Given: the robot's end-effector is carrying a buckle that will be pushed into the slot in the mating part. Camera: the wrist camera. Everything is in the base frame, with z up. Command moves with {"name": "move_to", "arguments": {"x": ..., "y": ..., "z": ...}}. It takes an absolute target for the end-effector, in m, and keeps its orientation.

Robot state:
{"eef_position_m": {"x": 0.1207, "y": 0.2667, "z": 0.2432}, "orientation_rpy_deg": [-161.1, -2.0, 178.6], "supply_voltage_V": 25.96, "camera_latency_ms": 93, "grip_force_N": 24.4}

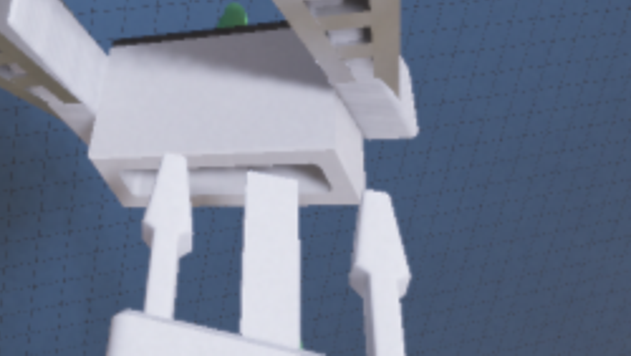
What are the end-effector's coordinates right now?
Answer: {"x": 0.1207, "y": 0.2667, "z": 0.2432}

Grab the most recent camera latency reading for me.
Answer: 93 ms
